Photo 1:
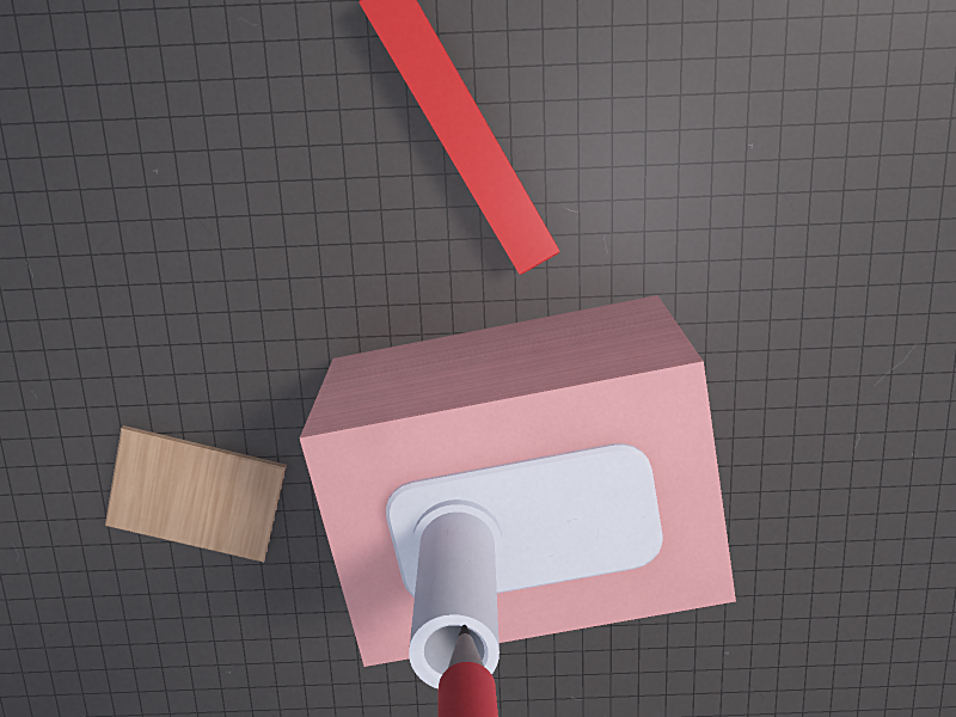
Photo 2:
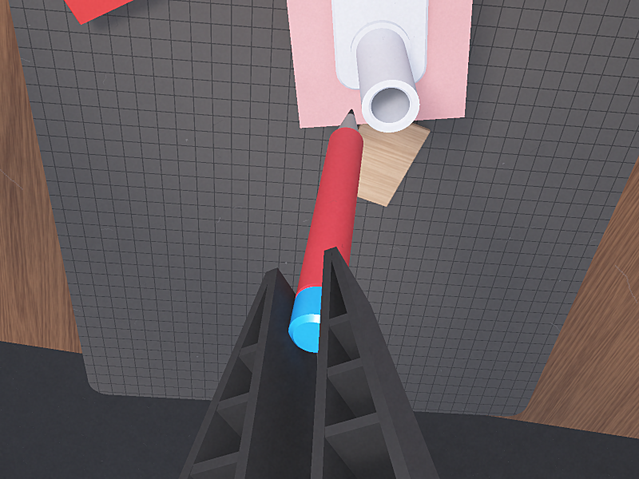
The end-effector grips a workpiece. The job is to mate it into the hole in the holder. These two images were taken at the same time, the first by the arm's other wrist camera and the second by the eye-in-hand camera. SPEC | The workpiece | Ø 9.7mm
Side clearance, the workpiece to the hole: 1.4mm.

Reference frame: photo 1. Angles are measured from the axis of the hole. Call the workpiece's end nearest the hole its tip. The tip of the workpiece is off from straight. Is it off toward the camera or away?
away

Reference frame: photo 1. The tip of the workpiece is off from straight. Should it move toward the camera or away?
toward

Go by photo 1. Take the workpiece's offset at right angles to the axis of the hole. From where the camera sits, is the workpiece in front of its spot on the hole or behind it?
in front

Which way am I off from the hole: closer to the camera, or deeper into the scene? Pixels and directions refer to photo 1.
Closer to the camera.

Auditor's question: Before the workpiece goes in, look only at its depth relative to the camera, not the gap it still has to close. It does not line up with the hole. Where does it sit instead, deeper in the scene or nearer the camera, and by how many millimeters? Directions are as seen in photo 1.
Nearer the camera, 13.5 mm

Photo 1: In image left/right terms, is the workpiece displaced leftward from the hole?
No

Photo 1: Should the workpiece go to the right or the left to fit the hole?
It should go to the left.
